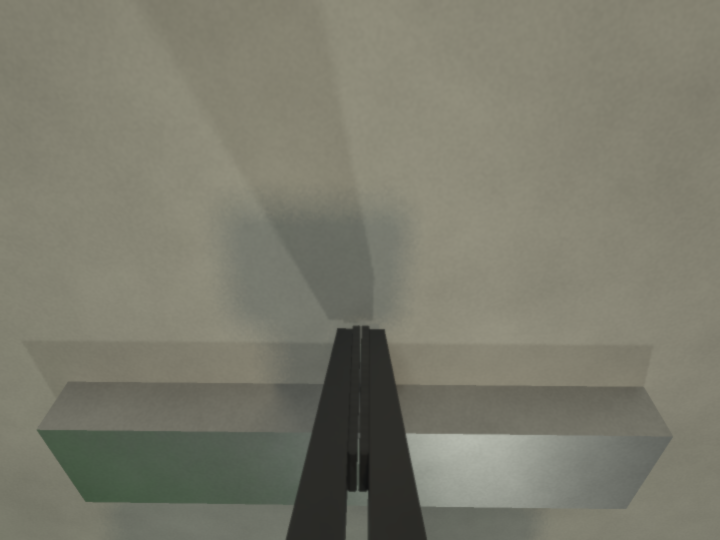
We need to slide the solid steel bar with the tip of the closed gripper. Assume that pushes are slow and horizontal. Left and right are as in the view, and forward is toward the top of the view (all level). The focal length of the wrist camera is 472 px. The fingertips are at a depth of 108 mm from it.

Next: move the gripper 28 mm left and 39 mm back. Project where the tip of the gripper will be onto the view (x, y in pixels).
(258, 442)

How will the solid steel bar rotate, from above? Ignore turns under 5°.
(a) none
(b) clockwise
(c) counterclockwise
c

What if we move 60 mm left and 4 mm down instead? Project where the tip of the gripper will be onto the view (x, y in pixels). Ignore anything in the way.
(107, 331)
